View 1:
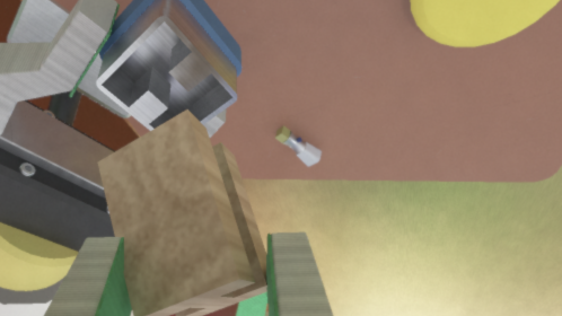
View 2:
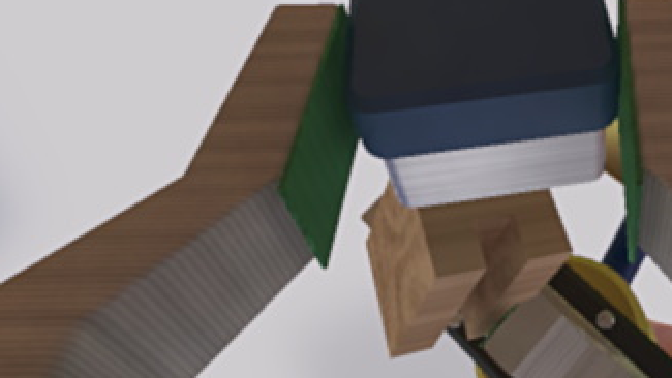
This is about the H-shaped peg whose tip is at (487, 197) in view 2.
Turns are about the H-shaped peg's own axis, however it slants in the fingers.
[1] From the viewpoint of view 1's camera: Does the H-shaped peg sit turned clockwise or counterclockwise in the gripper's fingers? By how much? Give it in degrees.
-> Counterclockwise, 22.3 degrees
